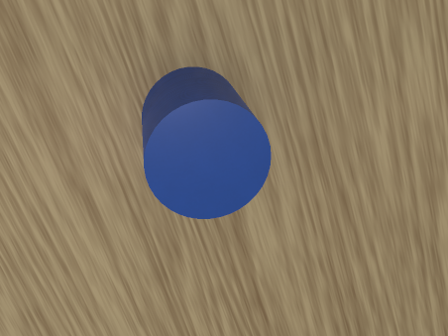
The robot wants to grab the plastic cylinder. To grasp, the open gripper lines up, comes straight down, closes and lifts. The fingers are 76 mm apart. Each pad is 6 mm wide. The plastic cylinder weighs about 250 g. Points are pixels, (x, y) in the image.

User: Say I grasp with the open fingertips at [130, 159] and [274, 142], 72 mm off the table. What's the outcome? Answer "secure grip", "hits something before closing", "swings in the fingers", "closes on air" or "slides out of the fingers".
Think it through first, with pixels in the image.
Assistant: Way in: clear.
The fingers overlap it by 17 mm from their tips.
Width at the pads: 62 mm
Once gripped, the pads press on it head-on.
Weight: about 250 g
Center of mass: [197, 136], 2 mm horizontally from the middle of where it's gripped
The pads can hold that.
Answer: secure grip
